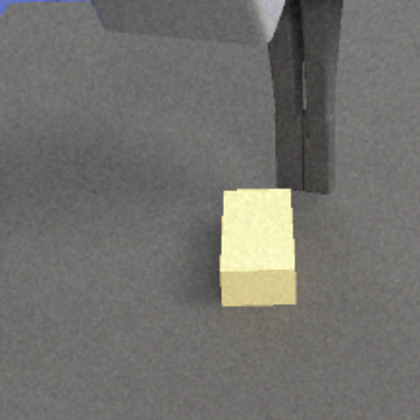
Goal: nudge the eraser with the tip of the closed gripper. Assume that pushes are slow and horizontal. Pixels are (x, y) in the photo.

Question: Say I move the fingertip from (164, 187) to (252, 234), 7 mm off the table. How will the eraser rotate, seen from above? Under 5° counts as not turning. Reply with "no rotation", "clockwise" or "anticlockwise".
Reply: clockwise
